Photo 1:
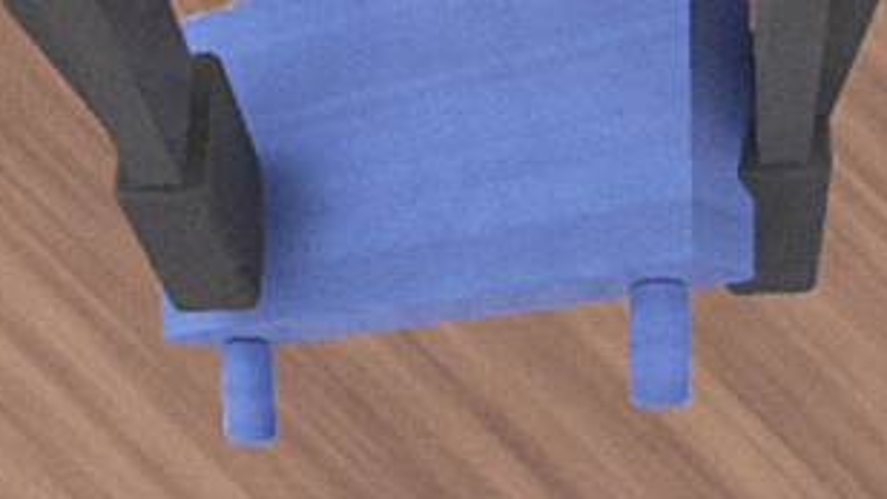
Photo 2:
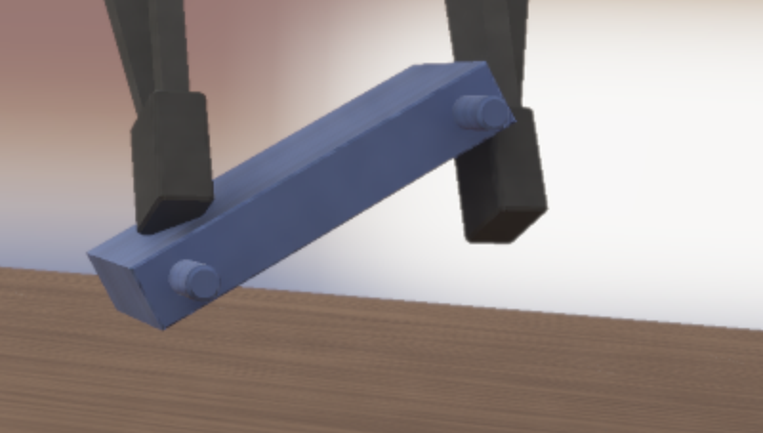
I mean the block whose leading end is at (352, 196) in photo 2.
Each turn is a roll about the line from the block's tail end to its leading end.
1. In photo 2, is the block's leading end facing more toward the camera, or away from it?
Toward

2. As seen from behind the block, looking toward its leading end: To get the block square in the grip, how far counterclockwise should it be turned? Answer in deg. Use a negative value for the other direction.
31

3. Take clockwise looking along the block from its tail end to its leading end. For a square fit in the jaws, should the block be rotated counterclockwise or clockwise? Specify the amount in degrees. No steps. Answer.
31 degrees counterclockwise

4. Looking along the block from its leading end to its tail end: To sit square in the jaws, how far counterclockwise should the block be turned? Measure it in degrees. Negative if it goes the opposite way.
-31

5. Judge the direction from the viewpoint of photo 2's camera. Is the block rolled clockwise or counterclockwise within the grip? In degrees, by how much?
31 degrees counterclockwise
